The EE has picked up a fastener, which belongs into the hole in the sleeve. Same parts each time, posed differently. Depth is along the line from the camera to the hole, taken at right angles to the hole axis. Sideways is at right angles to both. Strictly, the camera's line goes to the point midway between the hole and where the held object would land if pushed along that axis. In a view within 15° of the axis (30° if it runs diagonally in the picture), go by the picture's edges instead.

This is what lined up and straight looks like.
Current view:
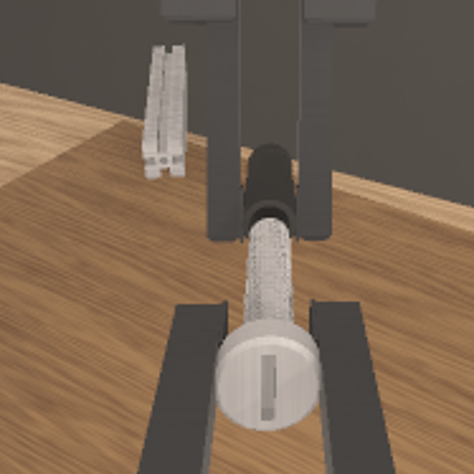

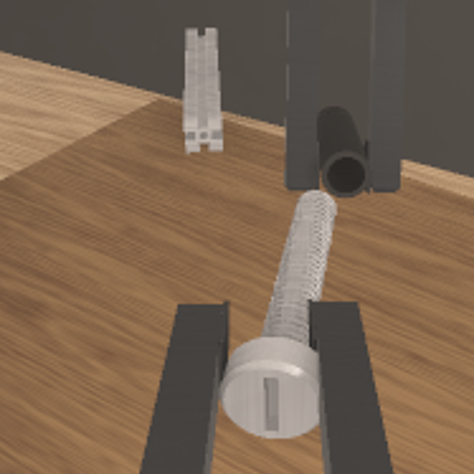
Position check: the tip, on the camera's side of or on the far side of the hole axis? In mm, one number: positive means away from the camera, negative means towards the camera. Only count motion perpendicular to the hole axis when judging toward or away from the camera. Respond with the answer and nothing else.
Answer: -2.1
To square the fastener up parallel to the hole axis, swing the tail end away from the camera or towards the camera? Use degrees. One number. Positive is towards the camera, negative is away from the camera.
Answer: 9
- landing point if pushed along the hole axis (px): (312, 174)
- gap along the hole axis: 22.2 mm

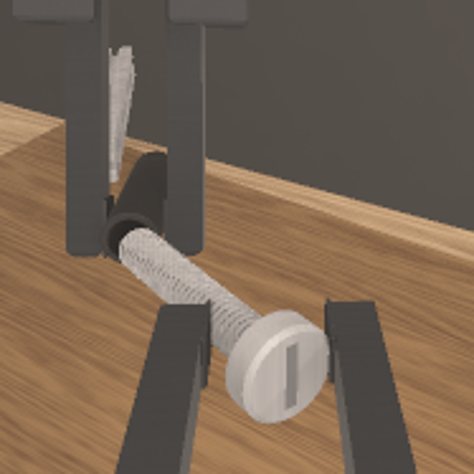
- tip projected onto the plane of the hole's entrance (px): (140, 239)
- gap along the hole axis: 4.3 mm

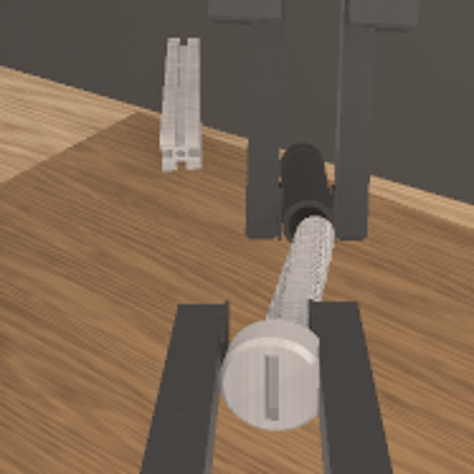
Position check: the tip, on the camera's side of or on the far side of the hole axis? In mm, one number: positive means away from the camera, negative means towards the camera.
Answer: -1.4
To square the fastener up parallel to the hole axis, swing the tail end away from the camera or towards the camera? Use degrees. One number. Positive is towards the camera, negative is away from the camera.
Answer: -1
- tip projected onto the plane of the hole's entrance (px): (314, 219)
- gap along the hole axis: 8.6 mm

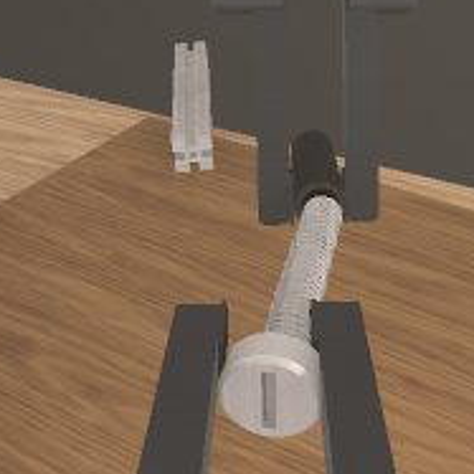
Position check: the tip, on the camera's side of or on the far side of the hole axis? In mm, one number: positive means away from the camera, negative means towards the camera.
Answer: -3.6
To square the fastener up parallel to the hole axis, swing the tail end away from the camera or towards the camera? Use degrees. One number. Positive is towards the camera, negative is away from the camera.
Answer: 7
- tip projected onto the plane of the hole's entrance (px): (320, 194)
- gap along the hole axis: 12.2 mm

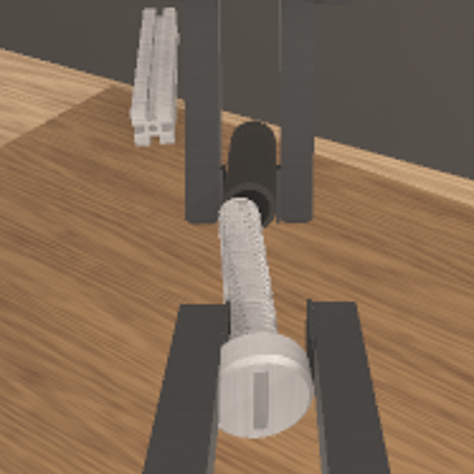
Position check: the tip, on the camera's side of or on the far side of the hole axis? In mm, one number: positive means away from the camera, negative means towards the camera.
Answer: -0.8
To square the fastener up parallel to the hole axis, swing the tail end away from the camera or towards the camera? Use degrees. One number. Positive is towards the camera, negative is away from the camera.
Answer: 5
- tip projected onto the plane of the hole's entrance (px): (239, 205)
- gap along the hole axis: 4.9 mm

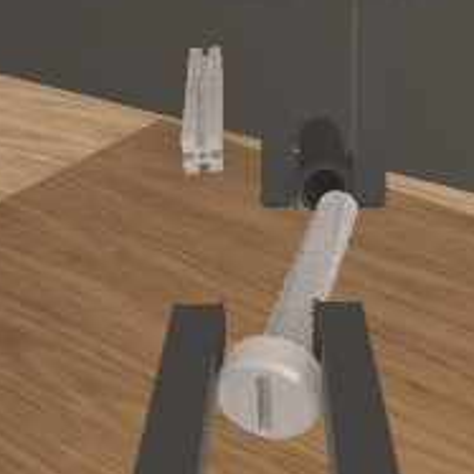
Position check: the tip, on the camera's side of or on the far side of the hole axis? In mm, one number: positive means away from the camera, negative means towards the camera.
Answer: 2.5
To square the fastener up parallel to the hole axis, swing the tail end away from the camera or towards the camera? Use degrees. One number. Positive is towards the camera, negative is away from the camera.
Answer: 12
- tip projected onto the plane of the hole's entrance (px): (337, 196)
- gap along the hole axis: 7.3 mm

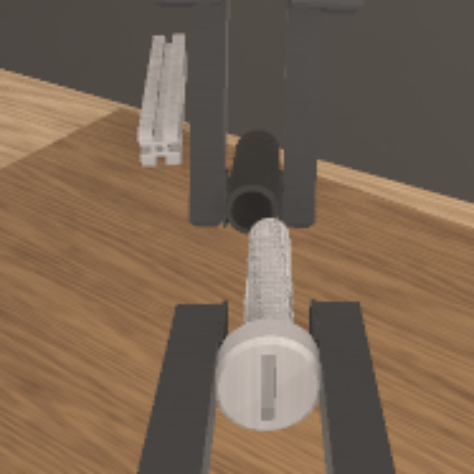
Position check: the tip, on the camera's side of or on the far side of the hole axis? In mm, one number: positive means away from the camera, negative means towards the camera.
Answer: 3.7
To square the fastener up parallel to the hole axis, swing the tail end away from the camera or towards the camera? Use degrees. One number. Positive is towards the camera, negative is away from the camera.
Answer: 0
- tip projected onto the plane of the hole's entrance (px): (269, 224)
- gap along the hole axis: 6.5 mm
